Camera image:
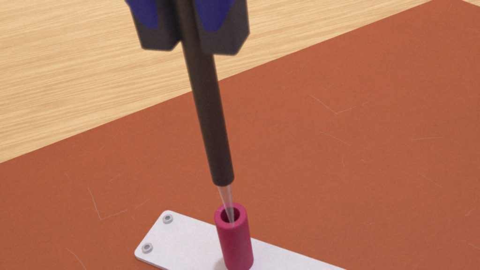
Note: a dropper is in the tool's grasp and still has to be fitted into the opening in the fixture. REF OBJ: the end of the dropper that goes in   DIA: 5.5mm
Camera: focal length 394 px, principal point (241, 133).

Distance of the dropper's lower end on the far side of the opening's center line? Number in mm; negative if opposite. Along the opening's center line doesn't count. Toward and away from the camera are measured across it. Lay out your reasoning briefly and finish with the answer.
Tip at (232, 226), opening at (230, 214)
Gap along the axis ≈ 1.7 mm
Pushed straight in, it lands at (233, 228)
Its miss has a component of 14.3 px to the near side
Scale that way ≈ 2.04 px/mm
Offset = 14.3 / 2.04 = 7.0 mm
Final answer: -7.0

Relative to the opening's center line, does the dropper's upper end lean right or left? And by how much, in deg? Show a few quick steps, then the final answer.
Tip at (232, 226)
50 mm back along its center line: (213, 128)
If it were straight, that would be at (213, 128)
The difference has a component of 0.2 px left
At about 3.26 px/mm, that's 0.2 / 3.26 = 0.1 mm
Its upper end leans asin(0.1 / 50) = 0° that way
Final answer: 0 degrees

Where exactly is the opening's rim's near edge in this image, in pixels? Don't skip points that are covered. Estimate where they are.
(231, 222)

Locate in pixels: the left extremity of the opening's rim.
(220, 216)

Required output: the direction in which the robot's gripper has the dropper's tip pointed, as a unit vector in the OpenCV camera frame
[0.10, 0.75, 0.65]

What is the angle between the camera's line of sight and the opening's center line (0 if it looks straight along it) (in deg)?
38

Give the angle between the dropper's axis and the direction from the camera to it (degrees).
37

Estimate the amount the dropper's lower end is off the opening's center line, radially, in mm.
7.0
